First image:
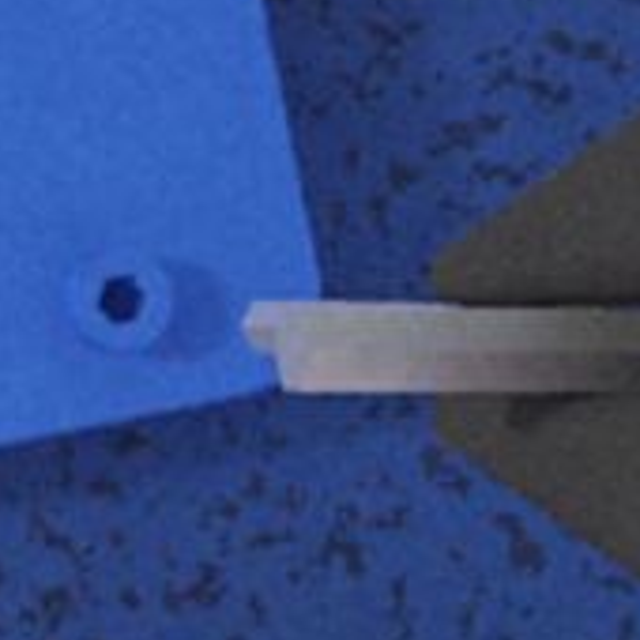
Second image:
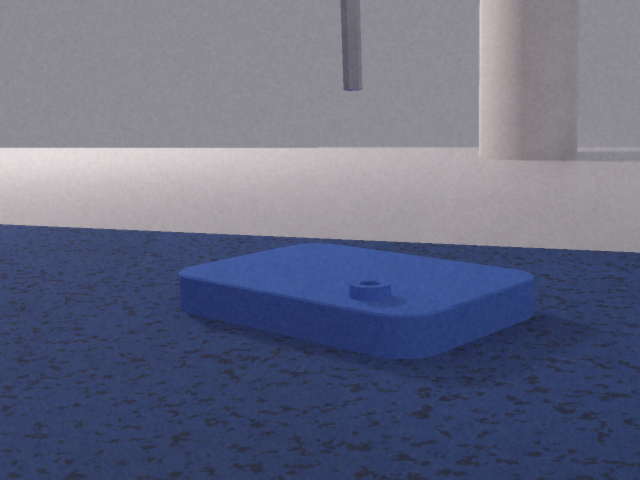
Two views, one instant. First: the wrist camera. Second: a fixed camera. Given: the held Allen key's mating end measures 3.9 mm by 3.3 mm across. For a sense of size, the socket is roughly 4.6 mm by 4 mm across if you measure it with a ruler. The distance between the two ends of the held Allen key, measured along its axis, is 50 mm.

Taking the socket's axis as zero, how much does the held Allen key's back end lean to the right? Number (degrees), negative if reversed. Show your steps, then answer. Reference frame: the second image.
Tip at (352, 90)
10 mm back along its center line: (351, 39)
If it were straight, that would be at (352, 39)
The difference has a component of 0.9 px to the left
At about 5.02 px/mm, that's 0.9 / 5.02 = 0.2 mm
Its back end leans asin(0.2 / 10) = 1° that way, so its tip points to the right
Answer: -1
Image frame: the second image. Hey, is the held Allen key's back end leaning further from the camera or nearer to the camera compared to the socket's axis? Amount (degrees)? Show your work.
If it were straight, the held Allen key would be seen about 89° from end-on
It's seen about 86° from end-on
Its back end leans 89 - 86 = 3° nearer to the camera, so its tip points further from the camera
Answer: nearer, 3°
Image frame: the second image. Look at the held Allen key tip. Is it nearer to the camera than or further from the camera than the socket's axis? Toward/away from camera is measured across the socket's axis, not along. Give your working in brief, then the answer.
The second image: tip at (352, 90), socket at (369, 283)
The first image: tip at (267, 325), socket at (123, 300)
Let g be the gap along the axis, d the offset away from the second image's camera, and s the offset to the right in the second image
s ≈ -3.0 mm
In the second image it looks 38.8 mm out along the axis: 0.98 g + 0.22 d = 38.8
In the first image it looks 9.1 mm out along the axis: 0.26 g - 0.67 d + 0.69 s = 9.1
Solving: g = 39.9 mm, d = -1.2 mm
Answer: nearer
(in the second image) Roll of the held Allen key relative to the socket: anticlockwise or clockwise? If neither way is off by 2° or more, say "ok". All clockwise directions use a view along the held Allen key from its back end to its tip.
clockwise
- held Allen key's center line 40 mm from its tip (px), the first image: (586, 344)
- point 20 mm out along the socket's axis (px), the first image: (192, 291)
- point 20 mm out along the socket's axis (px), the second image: (368, 188)
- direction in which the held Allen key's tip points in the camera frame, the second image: [0.04, 0.97, 0.22]
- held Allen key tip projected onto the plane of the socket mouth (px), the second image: (355, 284)
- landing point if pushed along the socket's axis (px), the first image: (111, 334)
